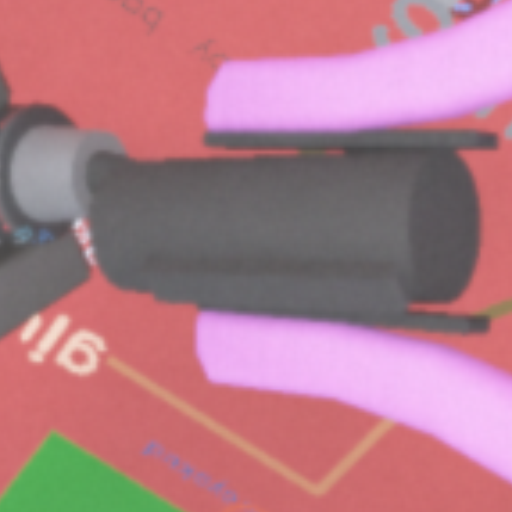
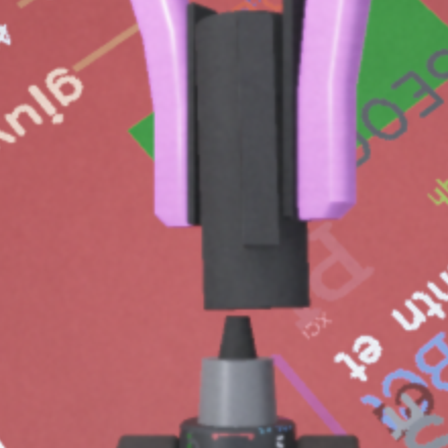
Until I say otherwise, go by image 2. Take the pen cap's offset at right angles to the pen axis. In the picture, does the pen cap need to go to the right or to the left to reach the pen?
It needs to go to the left.
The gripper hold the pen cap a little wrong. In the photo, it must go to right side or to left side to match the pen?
Left side
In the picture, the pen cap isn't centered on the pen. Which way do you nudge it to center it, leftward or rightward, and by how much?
Leftward, 2.9 mm
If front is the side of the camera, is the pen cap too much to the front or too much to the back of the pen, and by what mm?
Too much to the front, 6.2 mm.
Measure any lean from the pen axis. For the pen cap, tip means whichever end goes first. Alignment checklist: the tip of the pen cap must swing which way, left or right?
left
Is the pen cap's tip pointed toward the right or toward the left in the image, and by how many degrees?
Toward the right, 1.6°
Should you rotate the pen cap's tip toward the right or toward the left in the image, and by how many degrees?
Toward the left, 1.6°
